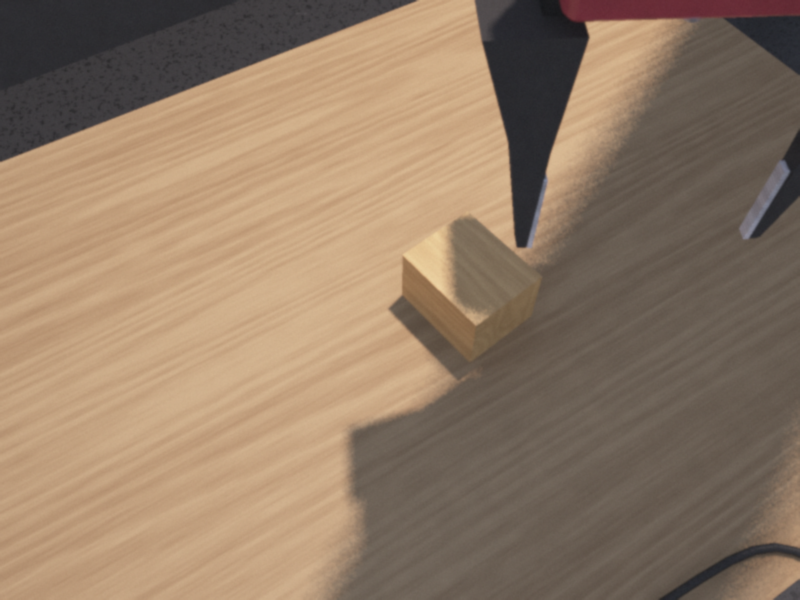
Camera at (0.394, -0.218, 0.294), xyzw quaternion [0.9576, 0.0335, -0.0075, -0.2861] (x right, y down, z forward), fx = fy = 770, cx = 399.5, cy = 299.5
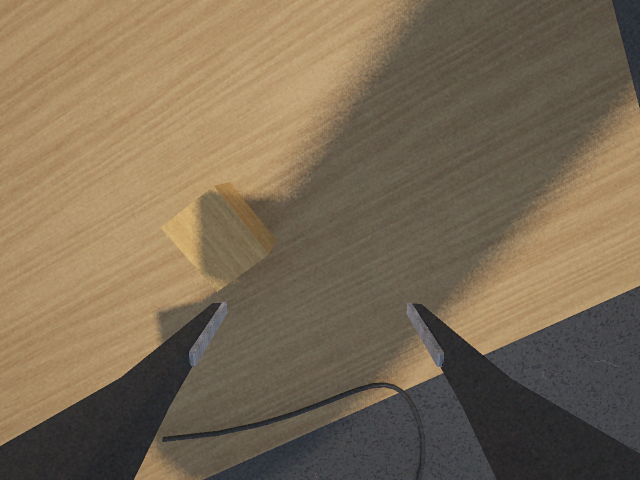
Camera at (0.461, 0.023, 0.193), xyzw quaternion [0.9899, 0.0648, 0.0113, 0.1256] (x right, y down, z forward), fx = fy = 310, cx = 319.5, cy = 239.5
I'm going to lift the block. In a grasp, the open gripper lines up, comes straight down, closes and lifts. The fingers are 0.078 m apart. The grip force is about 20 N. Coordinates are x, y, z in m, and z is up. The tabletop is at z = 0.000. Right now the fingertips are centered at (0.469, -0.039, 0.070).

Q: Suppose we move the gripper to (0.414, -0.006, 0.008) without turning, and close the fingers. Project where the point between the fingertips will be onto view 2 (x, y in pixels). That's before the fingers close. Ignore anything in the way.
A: (233, 198)

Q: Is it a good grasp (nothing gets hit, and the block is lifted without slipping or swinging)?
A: No.
